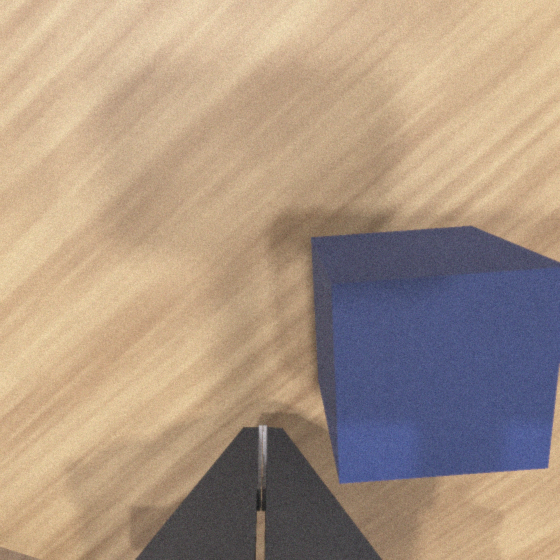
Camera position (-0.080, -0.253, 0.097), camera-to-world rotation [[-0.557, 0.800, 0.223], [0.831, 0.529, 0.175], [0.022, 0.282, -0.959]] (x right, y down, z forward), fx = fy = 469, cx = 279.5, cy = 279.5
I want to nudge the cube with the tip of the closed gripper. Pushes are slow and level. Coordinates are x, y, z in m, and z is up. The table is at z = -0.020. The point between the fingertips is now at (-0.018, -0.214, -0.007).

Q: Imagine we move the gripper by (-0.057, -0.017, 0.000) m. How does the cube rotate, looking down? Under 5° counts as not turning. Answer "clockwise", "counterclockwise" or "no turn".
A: clockwise

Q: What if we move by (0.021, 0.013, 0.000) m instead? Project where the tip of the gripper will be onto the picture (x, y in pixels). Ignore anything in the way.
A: (260, 516)

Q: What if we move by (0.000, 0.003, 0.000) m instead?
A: (273, 442)
